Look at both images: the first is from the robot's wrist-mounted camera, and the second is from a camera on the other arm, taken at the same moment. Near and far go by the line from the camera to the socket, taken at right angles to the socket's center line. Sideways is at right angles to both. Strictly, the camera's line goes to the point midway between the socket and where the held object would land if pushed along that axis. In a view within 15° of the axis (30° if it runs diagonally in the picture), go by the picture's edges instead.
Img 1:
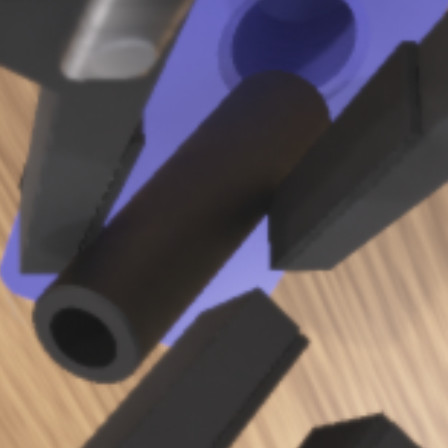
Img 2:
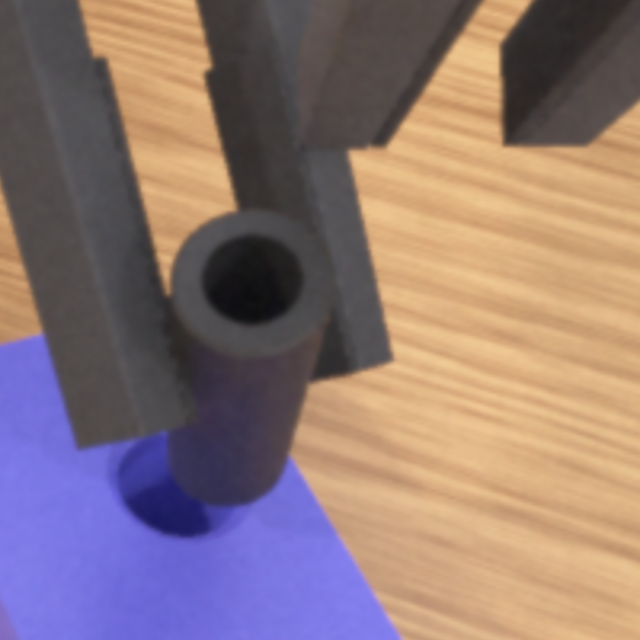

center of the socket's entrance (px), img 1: x=291, y=48
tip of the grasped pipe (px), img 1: x=275, y=120
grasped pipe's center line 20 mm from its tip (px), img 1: x=200, y=205
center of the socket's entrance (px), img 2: x=180, y=477
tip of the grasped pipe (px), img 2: x=226, y=450
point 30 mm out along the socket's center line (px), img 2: x=245, y=326
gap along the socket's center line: 12 mm
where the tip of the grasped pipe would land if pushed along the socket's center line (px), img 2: x=202, y=502
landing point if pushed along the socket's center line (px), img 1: x=283, y=78

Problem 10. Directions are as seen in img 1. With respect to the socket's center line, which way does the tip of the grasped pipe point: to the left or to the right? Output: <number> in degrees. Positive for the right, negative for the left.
20

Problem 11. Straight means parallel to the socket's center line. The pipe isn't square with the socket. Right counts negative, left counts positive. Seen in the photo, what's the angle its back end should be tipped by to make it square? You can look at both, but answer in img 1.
-20°

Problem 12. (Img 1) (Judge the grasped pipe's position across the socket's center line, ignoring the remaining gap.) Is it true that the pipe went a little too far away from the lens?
Yes

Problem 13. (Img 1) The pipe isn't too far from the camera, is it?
Yes, it is.

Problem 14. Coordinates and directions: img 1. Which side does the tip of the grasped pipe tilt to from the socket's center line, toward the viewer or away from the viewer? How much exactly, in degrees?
4° toward

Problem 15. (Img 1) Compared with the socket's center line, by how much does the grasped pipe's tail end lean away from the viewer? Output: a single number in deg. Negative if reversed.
4

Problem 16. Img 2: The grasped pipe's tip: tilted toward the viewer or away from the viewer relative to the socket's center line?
away

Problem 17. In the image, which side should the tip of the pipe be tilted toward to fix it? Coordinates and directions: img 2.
Left

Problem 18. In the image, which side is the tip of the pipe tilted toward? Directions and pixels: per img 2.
Right

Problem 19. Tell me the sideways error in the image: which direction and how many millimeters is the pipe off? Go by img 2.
Right, 4 mm
